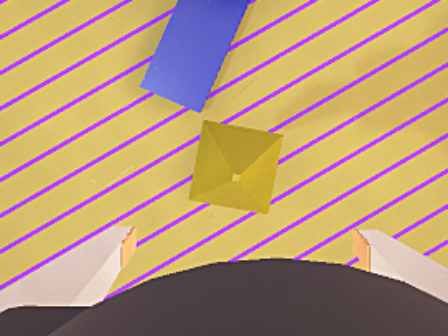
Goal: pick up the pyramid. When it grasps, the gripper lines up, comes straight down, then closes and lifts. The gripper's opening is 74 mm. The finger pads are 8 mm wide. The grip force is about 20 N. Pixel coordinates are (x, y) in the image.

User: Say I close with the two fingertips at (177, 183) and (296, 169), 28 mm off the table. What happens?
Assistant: It slips out of the fingers as they lift.
